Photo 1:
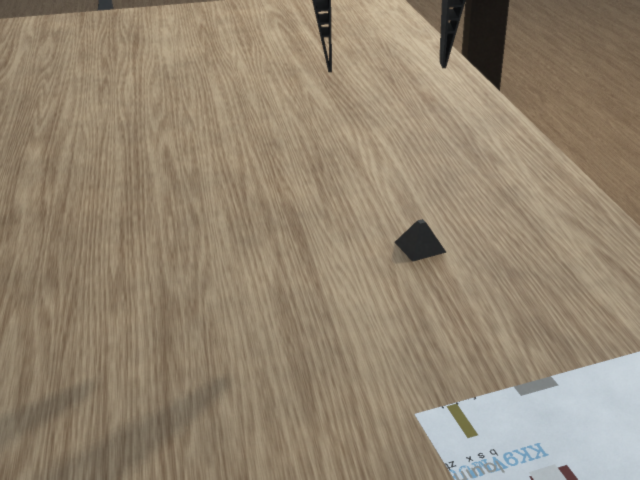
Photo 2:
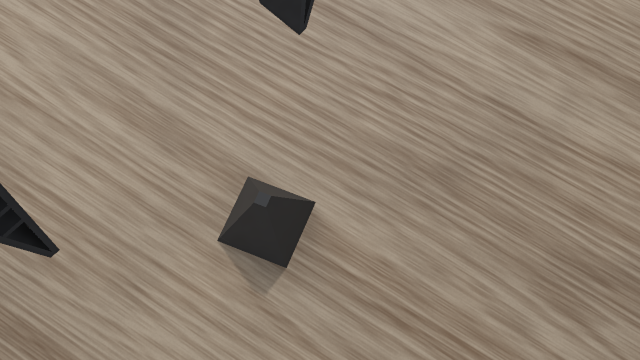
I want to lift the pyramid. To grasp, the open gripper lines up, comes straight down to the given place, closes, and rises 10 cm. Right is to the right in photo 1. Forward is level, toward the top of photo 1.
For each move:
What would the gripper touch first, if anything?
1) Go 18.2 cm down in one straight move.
The pyramid
